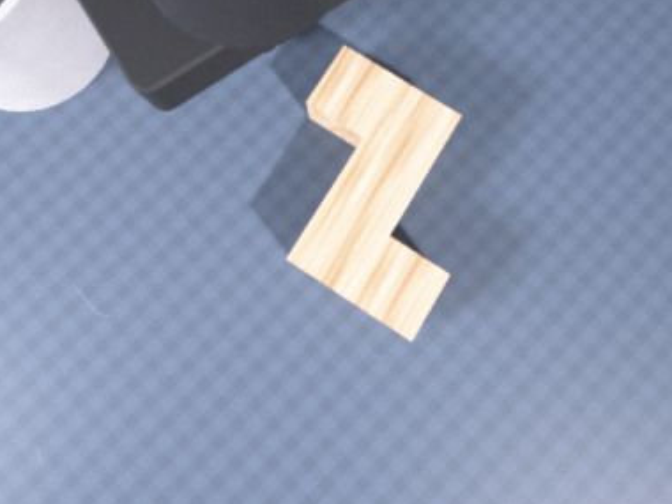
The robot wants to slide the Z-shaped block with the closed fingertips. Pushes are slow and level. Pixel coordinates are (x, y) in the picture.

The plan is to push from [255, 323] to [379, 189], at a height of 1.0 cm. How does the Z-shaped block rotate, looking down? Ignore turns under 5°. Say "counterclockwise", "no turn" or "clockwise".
no turn
